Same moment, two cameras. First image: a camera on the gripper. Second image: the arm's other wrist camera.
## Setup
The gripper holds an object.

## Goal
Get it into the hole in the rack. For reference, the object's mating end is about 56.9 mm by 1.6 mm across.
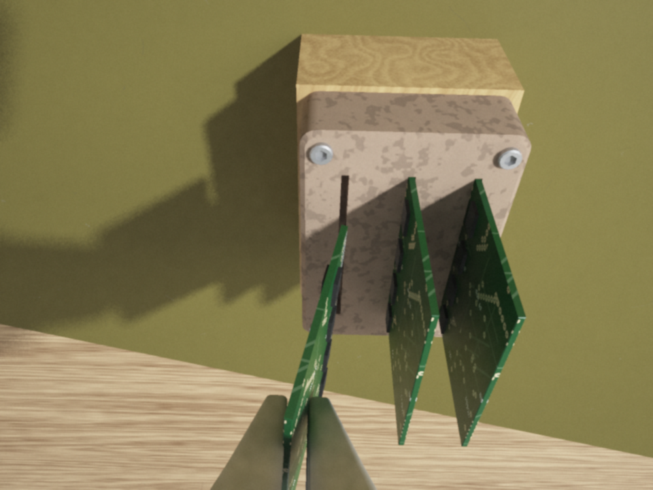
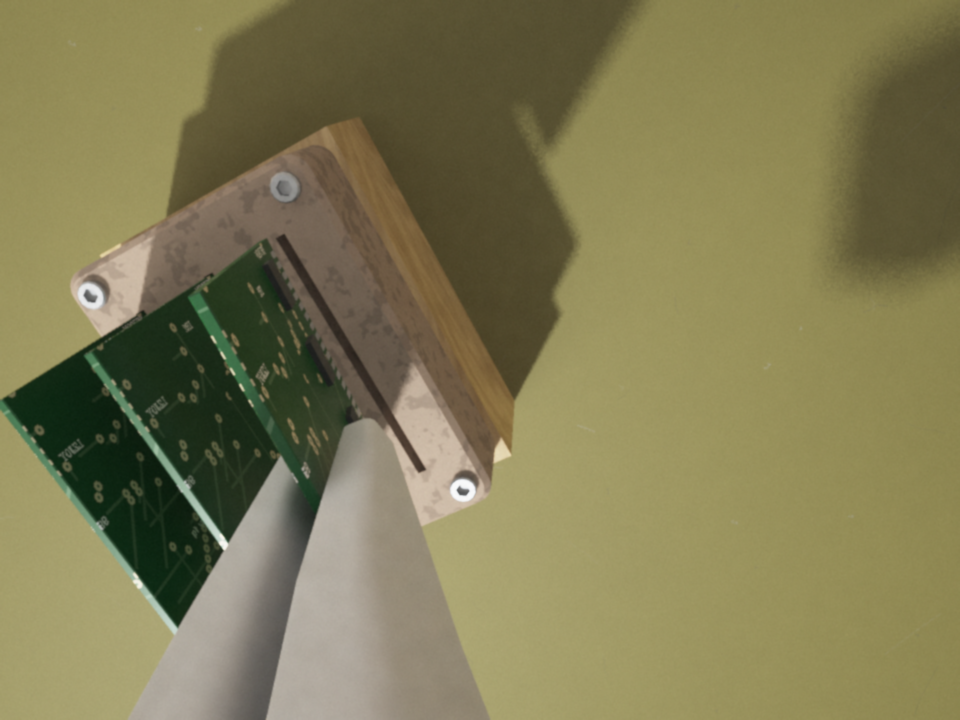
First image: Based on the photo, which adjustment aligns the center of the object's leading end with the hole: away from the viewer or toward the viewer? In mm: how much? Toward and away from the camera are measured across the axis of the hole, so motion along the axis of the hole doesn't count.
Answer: Toward, 1.5 mm
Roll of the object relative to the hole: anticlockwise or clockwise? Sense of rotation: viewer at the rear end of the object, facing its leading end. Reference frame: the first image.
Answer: Clockwise
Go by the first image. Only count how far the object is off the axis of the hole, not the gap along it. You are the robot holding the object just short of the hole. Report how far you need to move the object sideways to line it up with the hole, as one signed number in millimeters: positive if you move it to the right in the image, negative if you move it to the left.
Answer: +1.9 mm
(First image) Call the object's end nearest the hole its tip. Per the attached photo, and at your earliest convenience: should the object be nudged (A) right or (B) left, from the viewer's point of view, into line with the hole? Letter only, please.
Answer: A
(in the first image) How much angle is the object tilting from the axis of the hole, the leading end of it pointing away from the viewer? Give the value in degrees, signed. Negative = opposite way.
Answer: +0.8
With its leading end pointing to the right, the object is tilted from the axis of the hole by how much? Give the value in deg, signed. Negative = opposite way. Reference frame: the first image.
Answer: +11.7
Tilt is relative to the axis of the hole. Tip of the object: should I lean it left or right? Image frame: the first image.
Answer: Left.
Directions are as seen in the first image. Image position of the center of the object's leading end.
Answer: (334, 300)
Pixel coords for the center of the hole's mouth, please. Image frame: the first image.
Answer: (340, 253)
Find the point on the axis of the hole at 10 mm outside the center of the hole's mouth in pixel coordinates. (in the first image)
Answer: (341, 278)
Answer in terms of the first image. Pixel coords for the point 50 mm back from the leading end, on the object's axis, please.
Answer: (285, 479)
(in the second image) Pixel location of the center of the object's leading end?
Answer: (339, 380)
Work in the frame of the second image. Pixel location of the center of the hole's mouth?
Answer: (354, 359)
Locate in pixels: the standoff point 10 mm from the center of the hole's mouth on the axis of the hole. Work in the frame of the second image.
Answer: (343, 377)
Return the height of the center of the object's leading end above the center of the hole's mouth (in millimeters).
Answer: 16.9 mm
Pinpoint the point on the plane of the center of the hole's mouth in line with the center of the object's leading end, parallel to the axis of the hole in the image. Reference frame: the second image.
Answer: (358, 349)
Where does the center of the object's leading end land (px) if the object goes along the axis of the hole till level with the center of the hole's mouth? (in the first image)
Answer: (334, 257)
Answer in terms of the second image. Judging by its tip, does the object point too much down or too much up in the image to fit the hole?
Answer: down
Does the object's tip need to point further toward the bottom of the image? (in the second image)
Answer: No
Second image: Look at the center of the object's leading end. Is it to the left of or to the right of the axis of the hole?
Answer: Right
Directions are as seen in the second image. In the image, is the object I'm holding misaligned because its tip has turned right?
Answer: No
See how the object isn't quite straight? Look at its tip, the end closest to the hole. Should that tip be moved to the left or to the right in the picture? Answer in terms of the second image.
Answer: Right
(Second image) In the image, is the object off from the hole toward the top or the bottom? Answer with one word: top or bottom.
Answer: top
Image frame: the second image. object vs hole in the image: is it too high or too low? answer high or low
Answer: high
